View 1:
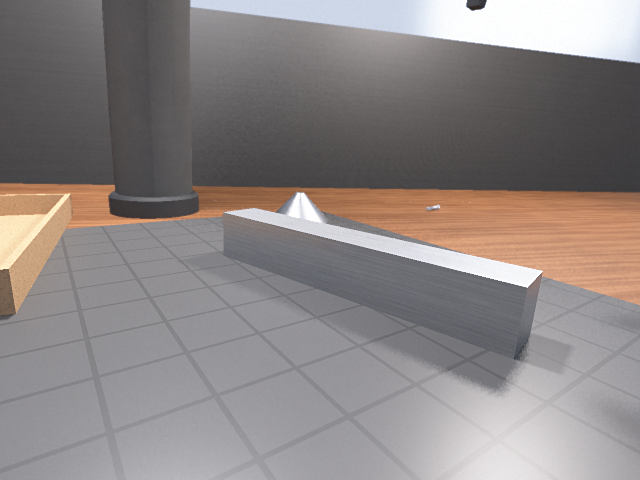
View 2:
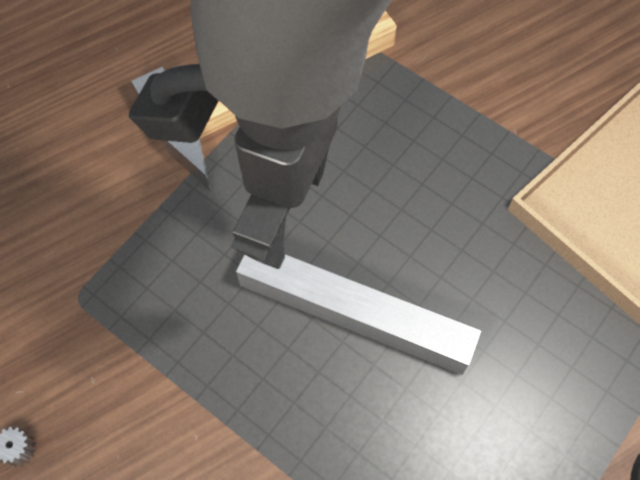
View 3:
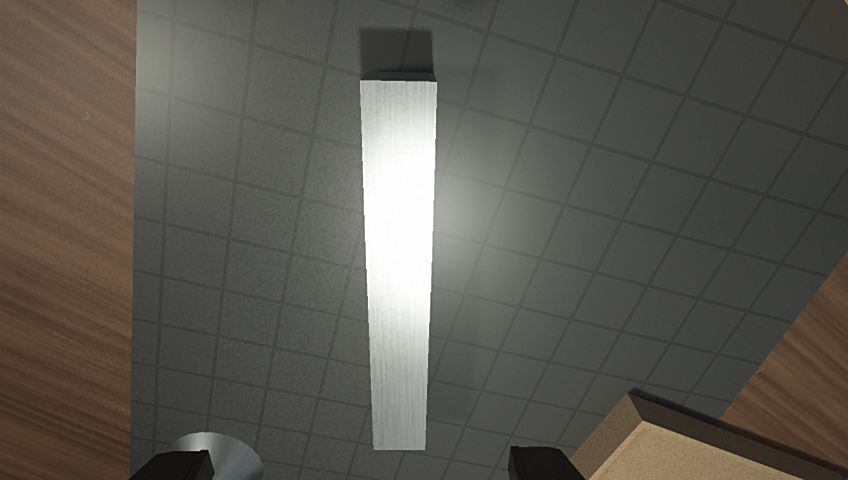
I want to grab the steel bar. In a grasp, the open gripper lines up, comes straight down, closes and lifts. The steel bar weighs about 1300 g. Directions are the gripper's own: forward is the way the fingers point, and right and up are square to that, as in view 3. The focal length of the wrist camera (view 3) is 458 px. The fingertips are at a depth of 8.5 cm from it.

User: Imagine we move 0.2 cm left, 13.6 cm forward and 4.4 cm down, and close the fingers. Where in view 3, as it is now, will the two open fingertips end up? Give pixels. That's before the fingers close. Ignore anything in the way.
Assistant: (334, 282) and (445, 281)

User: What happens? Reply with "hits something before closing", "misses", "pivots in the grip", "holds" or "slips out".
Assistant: holds
